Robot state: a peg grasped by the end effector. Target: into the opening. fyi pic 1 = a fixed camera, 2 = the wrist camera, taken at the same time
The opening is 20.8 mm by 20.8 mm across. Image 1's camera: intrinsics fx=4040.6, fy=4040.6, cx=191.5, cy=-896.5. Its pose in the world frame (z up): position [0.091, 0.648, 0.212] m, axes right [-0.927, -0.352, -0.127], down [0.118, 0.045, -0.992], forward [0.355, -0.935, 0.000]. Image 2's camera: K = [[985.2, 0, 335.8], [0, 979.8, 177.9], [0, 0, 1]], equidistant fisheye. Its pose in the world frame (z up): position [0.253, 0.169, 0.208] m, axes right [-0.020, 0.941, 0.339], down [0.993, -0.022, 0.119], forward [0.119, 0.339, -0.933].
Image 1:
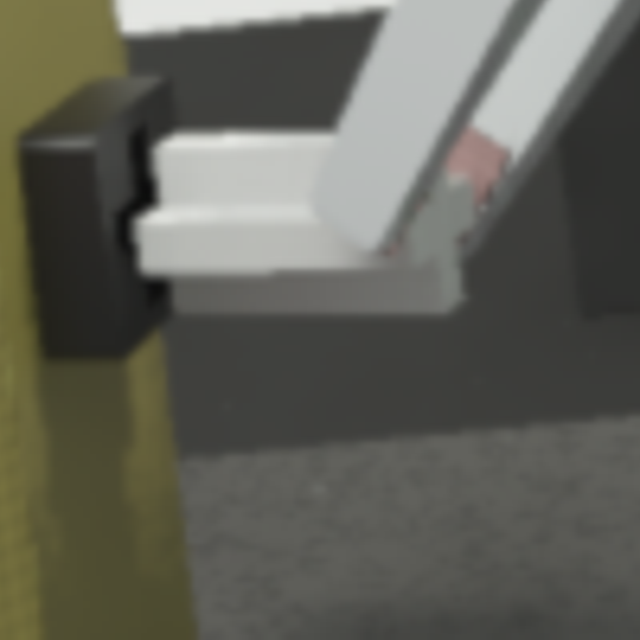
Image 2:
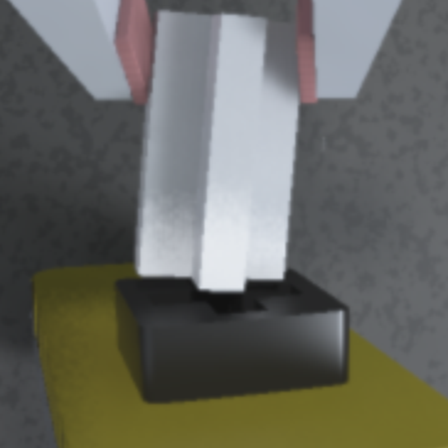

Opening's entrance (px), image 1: (146, 214)
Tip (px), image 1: (175, 225)
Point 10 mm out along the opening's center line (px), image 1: (224, 212)
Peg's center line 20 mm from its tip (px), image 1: (326, 223)
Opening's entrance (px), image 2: (224, 294)
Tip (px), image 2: (208, 272)
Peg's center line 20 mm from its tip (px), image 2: (219, 128)
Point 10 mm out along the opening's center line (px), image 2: (223, 222)
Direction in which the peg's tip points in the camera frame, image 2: [-0.09, 0.99, 0.11]
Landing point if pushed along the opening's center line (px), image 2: (208, 292)
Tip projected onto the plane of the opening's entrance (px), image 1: (154, 225)
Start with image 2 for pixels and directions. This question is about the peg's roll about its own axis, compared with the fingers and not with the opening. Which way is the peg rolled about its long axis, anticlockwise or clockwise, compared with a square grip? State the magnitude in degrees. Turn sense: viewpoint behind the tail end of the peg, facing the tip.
Anticlockwise, 17°
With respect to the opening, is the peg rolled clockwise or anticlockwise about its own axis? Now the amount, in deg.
Clockwise, 2°
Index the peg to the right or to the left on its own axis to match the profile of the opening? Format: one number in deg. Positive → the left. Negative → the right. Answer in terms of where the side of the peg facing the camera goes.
-2
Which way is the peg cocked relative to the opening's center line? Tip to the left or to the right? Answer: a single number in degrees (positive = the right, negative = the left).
-5
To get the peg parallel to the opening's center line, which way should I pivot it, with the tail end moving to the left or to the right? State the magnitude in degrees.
Left, 5°
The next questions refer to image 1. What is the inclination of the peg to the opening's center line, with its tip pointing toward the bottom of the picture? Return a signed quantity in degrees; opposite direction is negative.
-1
